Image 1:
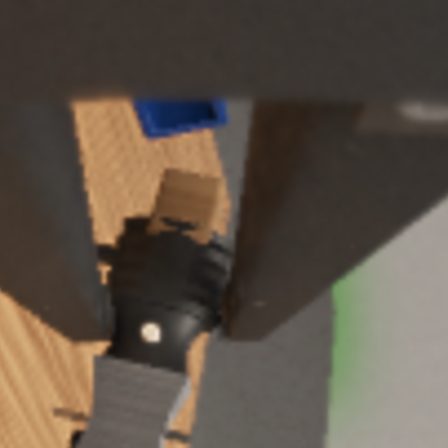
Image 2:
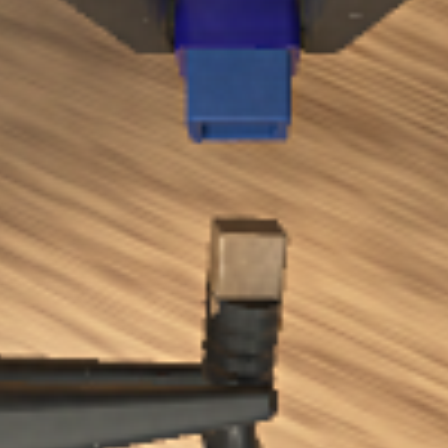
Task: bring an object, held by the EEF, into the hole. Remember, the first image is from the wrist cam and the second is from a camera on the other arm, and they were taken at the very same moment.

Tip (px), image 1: (194, 187)
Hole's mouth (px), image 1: (181, 112)
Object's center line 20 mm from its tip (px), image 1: (164, 293)
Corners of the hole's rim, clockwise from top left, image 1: (144, 103), (207, 90), (215, 122), (155, 134)
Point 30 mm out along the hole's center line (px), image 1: (207, 271)
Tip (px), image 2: (249, 225)
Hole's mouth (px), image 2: (238, 131)
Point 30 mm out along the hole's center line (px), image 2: (240, 336)
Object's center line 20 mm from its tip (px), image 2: (238, 355)
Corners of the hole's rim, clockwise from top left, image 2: (200, 123), (275, 123), (273, 139), (203, 139)
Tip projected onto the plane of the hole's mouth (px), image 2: (248, 131)
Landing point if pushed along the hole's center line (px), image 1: (182, 117)
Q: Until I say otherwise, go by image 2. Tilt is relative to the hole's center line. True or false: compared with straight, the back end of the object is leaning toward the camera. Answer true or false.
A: false
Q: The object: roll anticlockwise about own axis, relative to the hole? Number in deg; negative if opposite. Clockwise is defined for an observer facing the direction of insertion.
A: -9
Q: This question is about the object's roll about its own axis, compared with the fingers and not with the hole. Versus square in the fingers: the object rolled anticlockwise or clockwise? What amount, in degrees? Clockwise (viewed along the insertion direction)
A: 0°
